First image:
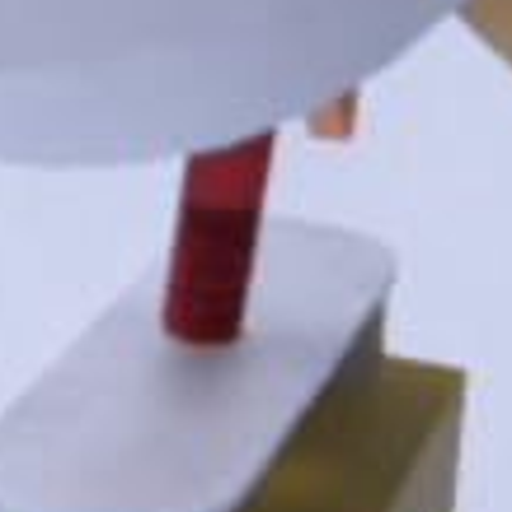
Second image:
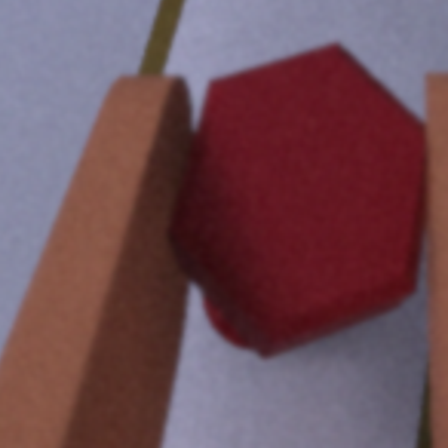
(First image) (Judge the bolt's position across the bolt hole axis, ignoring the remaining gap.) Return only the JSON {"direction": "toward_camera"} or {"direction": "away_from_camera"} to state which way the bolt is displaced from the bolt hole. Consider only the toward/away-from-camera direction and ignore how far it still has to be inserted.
{"direction": "toward_camera"}
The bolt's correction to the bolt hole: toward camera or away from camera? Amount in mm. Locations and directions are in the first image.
Away from camera, 4 mm.
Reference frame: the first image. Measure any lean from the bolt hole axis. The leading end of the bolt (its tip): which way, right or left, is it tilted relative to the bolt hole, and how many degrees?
Left, 6.8°
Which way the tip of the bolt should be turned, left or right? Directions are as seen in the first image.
It should be turned to the right.
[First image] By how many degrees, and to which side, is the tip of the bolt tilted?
6.8° to the left
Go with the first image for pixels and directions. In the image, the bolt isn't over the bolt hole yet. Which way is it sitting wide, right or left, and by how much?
Left, 1 mm
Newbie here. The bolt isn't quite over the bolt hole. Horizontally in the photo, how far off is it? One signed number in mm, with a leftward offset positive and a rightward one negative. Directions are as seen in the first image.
+1 mm
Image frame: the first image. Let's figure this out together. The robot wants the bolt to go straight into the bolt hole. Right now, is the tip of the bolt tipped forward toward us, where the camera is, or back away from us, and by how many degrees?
Back away from us, 1.9 degrees.
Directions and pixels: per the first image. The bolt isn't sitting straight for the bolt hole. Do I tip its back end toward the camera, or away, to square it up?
Away
